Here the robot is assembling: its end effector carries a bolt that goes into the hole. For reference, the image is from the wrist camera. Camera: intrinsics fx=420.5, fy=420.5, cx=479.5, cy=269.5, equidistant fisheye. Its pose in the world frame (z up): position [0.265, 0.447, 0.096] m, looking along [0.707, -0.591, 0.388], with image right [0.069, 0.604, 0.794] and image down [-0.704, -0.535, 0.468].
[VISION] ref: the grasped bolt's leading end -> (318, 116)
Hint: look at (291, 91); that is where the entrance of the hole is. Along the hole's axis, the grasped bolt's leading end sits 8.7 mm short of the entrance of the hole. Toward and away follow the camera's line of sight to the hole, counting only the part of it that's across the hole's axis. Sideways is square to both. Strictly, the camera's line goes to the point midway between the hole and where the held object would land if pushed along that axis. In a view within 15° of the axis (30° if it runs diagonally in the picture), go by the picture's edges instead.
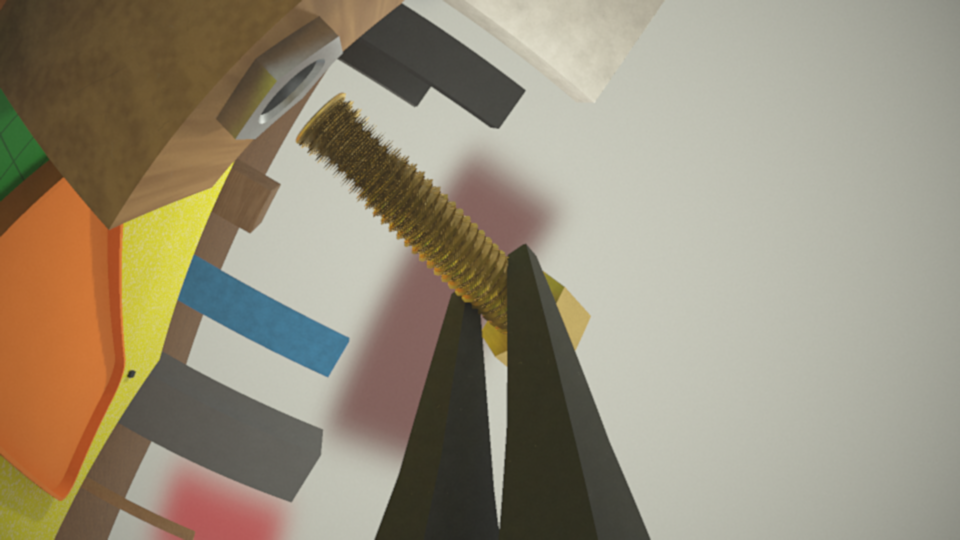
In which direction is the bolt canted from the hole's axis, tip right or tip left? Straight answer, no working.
left

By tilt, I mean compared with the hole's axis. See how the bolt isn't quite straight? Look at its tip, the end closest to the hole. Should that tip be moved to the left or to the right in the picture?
Right

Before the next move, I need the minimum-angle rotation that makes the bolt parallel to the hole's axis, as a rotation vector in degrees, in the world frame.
[2, 0, 0]

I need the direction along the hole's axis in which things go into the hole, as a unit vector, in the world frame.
[0.13, 0.21, -0.97]

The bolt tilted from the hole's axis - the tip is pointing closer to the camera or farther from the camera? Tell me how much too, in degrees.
1° farther

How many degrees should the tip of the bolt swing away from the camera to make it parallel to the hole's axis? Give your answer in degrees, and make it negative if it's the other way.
-1

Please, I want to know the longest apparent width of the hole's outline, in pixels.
79

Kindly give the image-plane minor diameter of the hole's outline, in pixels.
15

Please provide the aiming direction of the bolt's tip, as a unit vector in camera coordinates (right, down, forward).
[-0.66, -0.64, -0.38]

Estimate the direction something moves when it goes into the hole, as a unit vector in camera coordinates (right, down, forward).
[-0.64, -0.66, -0.40]

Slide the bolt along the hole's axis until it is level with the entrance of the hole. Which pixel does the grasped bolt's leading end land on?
(293, 89)

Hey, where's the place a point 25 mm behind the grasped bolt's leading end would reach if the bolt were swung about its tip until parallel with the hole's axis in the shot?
(393, 193)

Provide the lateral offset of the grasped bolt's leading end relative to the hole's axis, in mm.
0.4
